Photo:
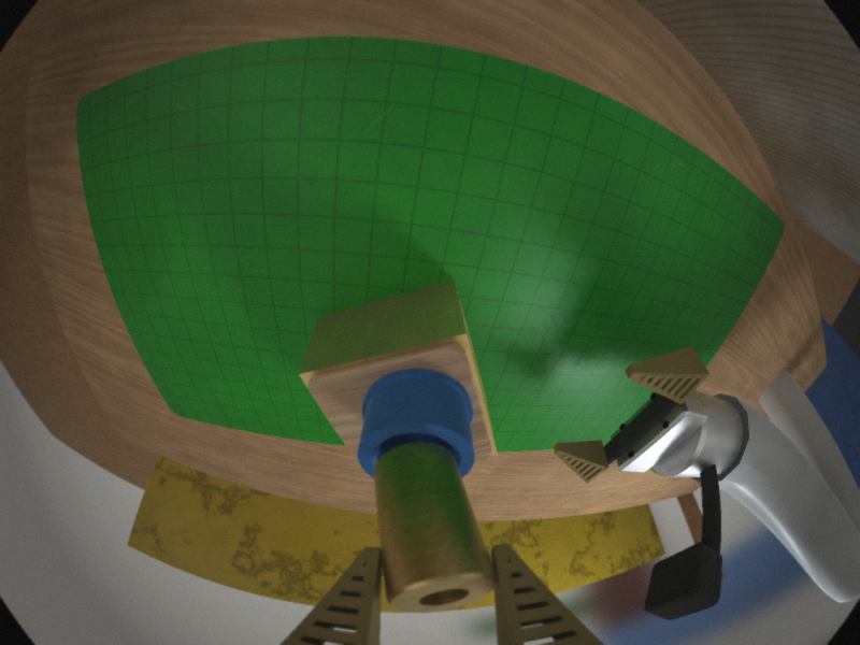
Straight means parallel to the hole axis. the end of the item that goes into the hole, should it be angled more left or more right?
right

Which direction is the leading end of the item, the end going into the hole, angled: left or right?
left

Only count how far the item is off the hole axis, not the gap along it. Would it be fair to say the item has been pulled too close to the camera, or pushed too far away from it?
pulled

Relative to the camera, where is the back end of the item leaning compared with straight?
Toward the camera

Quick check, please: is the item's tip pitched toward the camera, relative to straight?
No

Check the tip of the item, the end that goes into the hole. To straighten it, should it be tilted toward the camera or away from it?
Toward the camera
